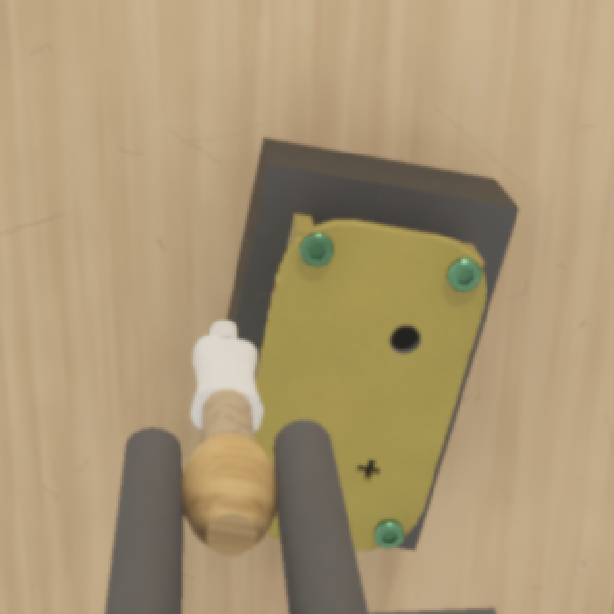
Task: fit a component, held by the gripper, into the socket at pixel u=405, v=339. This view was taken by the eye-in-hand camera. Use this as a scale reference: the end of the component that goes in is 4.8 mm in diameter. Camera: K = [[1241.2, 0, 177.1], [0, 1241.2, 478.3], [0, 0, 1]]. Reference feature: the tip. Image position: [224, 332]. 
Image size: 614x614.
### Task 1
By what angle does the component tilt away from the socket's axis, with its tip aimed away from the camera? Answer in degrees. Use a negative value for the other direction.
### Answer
0

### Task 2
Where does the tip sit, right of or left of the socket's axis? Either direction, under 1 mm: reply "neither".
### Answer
left

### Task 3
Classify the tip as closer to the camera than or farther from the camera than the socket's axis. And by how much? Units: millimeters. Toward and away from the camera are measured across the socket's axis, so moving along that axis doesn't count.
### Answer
9.5 mm closer

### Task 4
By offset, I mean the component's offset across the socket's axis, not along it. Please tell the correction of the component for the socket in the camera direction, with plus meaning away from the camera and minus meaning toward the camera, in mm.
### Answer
+9.5 mm

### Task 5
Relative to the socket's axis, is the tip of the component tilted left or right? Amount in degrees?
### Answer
0°

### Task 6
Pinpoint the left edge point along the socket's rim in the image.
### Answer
[391, 343]

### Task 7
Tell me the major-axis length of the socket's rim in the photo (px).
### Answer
29

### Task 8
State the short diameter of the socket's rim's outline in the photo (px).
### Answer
26

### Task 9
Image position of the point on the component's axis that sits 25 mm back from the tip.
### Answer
[226, 387]

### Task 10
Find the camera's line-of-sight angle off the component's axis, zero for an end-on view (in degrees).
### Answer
21

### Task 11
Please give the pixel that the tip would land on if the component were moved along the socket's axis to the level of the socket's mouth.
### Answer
[224, 331]

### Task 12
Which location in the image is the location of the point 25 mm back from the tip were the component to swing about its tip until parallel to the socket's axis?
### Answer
[226, 388]
